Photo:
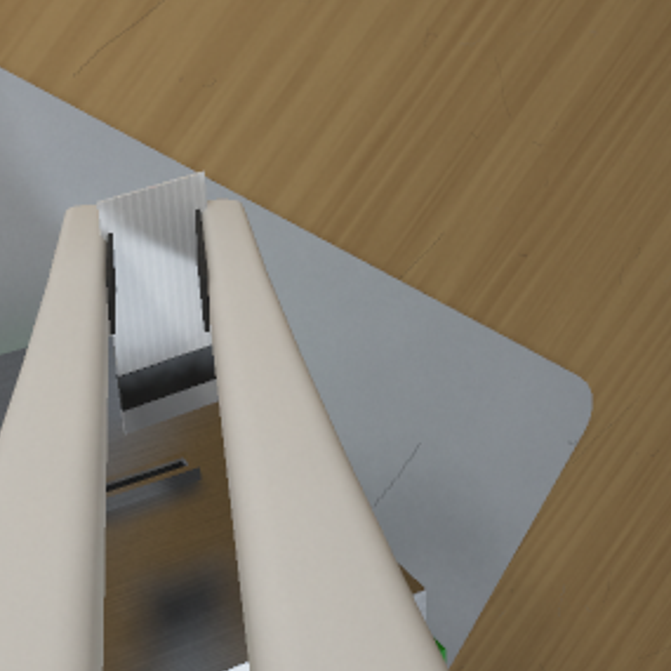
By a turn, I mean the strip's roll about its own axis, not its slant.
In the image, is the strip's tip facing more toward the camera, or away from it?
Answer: Away

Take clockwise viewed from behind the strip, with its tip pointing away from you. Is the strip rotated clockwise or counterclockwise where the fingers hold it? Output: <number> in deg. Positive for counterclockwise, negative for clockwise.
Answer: 24

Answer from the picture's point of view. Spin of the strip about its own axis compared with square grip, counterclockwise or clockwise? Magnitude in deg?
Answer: Counterclockwise, 24 degrees

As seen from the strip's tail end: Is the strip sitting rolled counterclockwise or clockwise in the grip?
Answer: Counterclockwise
